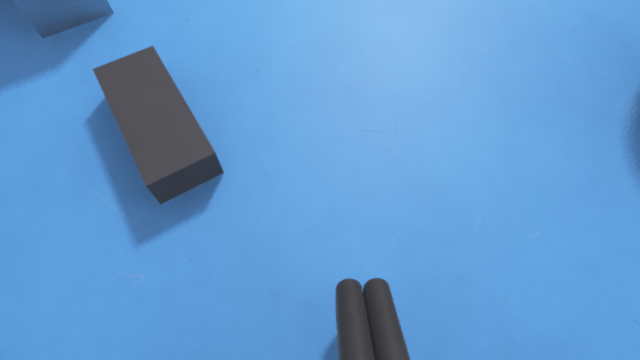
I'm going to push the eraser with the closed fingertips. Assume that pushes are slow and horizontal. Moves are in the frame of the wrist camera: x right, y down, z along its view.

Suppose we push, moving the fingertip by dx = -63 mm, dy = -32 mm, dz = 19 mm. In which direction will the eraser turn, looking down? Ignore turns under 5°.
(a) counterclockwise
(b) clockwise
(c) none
b

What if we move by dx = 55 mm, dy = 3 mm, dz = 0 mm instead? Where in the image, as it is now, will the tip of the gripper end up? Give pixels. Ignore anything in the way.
(565, 309)

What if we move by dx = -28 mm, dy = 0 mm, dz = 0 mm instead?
(257, 296)

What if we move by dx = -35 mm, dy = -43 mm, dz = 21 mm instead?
(245, 144)
